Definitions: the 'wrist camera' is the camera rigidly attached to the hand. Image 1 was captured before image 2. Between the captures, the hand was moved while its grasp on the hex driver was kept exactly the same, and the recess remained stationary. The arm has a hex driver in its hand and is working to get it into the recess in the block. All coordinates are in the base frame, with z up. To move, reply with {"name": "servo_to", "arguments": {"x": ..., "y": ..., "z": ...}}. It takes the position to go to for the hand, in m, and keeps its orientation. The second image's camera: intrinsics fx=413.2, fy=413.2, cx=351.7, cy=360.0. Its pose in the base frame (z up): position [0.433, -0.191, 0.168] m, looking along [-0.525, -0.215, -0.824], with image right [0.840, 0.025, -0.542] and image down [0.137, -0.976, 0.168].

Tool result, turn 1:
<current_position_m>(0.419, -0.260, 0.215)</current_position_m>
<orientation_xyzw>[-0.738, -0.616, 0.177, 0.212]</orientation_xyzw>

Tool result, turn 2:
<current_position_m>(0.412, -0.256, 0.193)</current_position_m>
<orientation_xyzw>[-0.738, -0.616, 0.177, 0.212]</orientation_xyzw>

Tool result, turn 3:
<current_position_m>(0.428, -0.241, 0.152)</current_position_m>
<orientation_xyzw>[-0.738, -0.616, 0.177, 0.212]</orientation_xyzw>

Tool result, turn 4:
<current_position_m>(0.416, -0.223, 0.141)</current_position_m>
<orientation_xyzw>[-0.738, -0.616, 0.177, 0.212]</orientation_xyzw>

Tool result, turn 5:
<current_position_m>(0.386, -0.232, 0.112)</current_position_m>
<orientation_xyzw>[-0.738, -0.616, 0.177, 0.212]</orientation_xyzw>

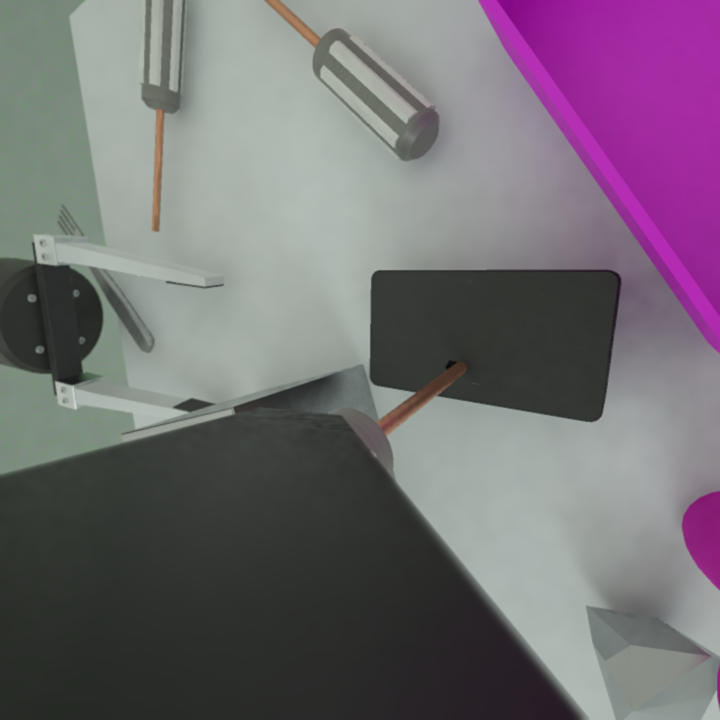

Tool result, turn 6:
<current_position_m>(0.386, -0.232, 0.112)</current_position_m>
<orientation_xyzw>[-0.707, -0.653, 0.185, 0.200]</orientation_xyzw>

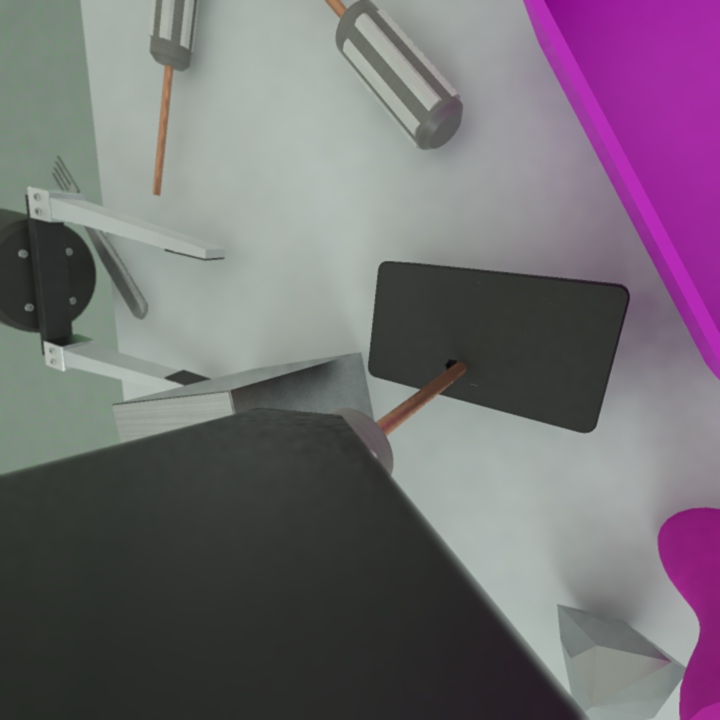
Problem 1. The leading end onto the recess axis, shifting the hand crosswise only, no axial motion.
{"name": "servo_to", "arguments": {"x": 0.382, "y": -0.232, "z": 0.112}}
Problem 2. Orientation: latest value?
[-0.707, -0.653, 0.185, 0.200]
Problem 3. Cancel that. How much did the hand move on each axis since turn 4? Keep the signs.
(-0.030, -0.009, -0.029)
